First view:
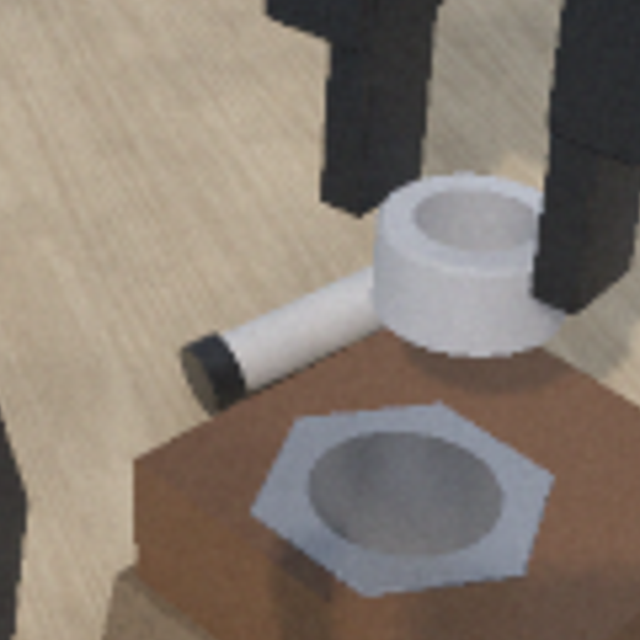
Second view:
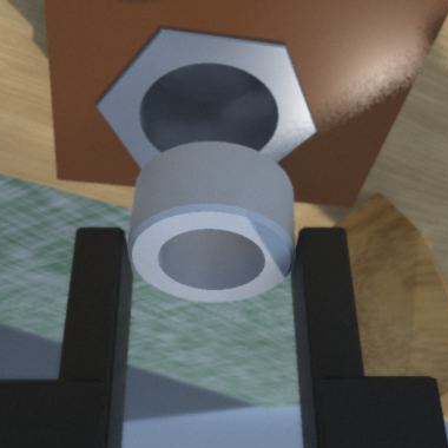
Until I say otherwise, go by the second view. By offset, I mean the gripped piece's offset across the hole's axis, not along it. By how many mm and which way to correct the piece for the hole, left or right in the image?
1.1 mm left
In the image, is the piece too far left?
No
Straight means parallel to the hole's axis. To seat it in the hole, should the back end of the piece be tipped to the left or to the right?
right
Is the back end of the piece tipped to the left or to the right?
left
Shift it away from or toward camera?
Away
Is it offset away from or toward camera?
Toward
